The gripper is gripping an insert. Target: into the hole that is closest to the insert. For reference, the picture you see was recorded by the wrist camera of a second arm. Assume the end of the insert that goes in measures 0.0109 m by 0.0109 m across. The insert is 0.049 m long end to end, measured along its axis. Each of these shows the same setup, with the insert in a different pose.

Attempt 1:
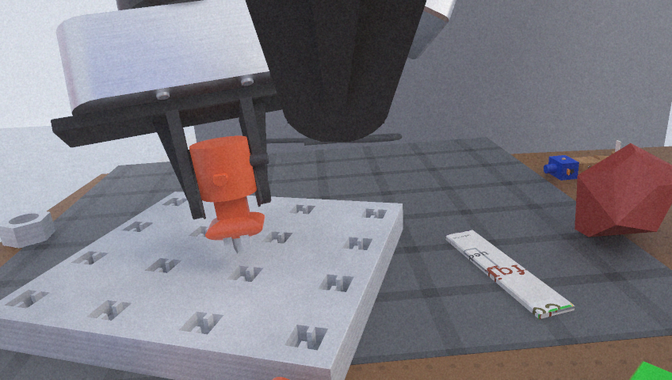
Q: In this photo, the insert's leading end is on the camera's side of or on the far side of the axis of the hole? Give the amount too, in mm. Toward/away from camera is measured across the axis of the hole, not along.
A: Camera's side, 0.1 mm
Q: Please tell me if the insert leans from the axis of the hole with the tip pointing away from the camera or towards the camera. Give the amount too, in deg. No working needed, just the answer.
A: Towards, 2°
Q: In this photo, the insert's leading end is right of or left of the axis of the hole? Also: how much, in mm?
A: Left, 0.3 mm
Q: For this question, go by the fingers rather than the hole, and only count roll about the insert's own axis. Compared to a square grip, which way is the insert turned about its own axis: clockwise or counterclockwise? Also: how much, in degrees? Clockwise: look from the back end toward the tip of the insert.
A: Clockwise, 14°
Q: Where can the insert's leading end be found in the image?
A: (241, 250)
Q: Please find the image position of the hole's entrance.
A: (245, 273)
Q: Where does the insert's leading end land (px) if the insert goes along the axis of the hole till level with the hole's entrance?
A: (244, 273)

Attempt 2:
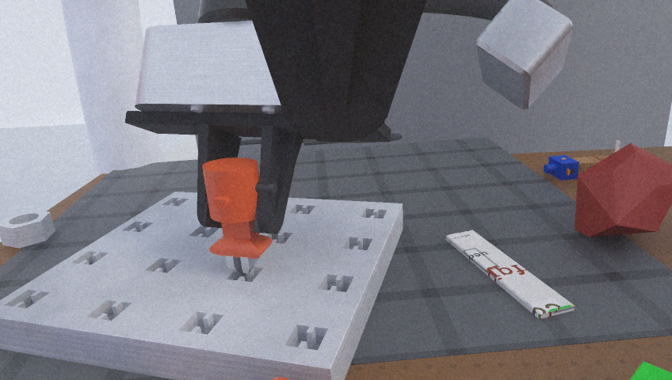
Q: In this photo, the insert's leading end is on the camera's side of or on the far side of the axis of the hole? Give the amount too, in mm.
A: 0.0 mm
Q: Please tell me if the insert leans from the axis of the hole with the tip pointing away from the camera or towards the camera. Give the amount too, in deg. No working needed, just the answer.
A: 0°
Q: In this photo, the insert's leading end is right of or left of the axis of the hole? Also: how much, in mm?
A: Right, 0.1 mm
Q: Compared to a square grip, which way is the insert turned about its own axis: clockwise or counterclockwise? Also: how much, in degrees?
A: Counterclockwise, 4°
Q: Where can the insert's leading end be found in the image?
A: (244, 268)
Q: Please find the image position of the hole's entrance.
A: (245, 273)
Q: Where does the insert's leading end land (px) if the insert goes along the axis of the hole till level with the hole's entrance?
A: (245, 273)

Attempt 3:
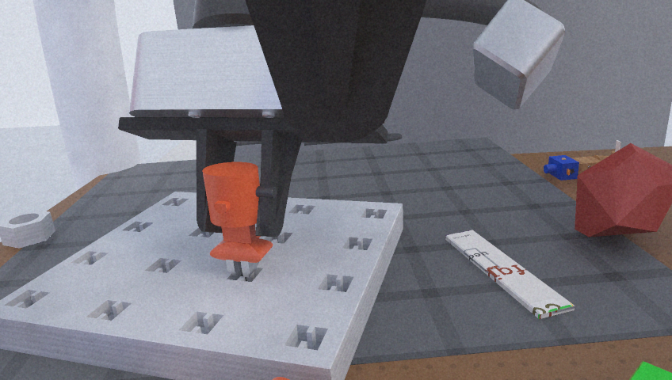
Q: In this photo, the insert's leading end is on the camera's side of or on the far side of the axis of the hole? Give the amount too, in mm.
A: 0.0 mm
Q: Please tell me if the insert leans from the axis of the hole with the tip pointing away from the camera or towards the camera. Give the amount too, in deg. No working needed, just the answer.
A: 0°
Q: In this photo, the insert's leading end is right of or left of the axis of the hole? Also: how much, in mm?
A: 0.0 mm
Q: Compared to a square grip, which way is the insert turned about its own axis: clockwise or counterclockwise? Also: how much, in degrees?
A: 0°
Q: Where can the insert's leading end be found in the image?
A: (245, 272)
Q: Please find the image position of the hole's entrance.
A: (245, 273)
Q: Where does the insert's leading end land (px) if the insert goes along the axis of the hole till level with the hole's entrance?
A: (245, 273)

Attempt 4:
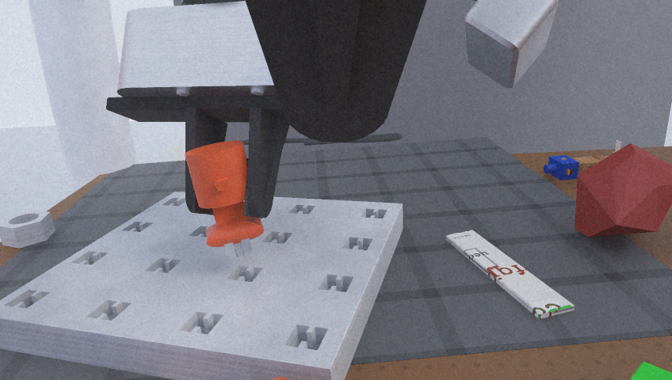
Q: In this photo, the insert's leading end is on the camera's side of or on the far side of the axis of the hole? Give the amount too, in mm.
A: Camera's side, 1.2 mm
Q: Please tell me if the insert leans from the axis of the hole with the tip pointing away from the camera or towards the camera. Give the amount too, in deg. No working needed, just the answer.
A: Towards, 3°
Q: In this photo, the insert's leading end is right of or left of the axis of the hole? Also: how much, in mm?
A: Left, 0.8 mm
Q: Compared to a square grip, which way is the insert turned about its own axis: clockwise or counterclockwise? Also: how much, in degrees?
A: Counterclockwise, 31°
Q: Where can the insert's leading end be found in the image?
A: (240, 255)
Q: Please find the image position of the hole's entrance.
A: (245, 273)
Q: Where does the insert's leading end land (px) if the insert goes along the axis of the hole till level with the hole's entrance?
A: (243, 275)

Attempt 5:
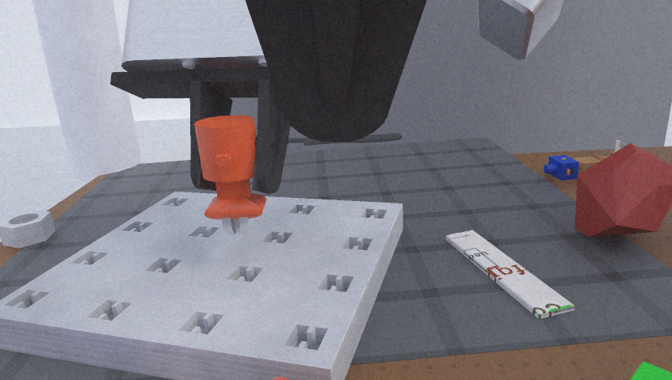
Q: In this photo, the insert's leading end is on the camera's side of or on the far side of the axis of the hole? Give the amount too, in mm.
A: Far side, 0.6 mm
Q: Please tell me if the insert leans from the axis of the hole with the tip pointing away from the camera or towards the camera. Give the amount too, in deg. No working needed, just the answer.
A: Away, 2°
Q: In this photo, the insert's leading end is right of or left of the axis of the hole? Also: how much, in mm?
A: Right, 0.2 mm
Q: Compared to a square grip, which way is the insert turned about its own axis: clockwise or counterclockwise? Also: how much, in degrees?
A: Counterclockwise, 17°
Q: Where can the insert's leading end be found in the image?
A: (239, 231)
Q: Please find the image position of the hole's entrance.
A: (245, 273)
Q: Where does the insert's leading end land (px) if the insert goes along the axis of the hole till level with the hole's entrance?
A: (245, 272)

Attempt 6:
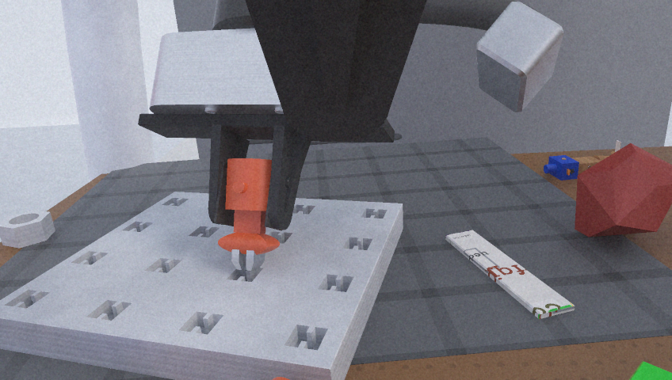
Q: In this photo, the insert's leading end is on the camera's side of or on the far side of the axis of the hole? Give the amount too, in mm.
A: Far side, 0.4 mm
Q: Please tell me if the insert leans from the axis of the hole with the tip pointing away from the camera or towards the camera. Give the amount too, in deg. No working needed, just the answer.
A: Towards, 21°
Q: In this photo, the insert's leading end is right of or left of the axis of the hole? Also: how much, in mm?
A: Right, 1.5 mm
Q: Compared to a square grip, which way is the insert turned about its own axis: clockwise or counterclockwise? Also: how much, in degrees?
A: 0°
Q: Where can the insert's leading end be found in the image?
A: (247, 269)
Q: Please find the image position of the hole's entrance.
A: (245, 273)
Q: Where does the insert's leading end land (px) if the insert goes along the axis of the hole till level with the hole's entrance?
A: (248, 272)

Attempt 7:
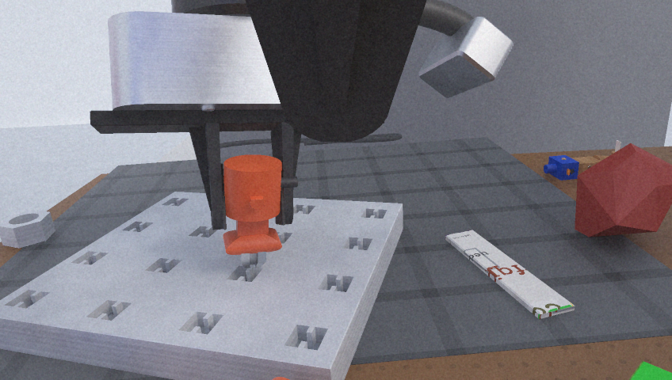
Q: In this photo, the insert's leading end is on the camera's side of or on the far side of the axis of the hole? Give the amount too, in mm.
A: Far side, 2.3 mm
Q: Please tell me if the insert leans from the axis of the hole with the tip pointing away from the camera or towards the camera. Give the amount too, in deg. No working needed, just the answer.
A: Away, 6°
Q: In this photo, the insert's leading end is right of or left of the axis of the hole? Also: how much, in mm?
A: Right, 3.6 mm
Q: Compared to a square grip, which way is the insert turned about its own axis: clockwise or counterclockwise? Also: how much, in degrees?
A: 0°
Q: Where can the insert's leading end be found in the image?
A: (251, 263)
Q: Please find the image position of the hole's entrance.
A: (245, 273)
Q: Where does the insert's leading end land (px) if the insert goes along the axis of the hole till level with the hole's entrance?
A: (252, 269)

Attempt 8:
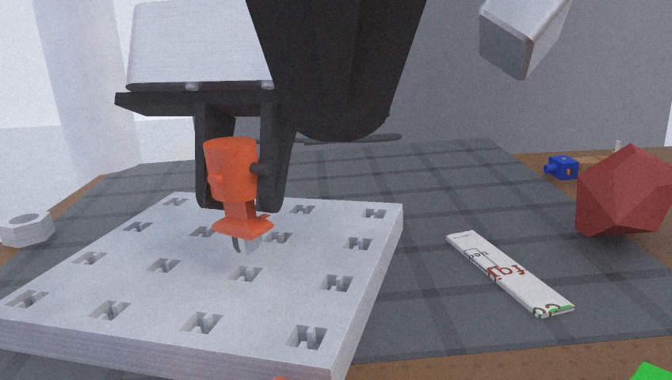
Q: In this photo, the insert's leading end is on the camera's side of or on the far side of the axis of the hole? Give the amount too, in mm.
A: Camera's side, 1.1 mm
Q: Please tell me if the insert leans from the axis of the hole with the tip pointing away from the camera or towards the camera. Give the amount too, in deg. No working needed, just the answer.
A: Towards, 1°
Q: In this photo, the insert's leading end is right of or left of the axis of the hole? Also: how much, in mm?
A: Right, 1.9 mm
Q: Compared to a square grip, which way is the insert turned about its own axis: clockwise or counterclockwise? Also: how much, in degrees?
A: Clockwise, 17°
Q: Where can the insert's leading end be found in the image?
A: (246, 250)
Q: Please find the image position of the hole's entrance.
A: (245, 273)
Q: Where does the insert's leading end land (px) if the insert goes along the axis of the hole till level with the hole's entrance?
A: (249, 273)
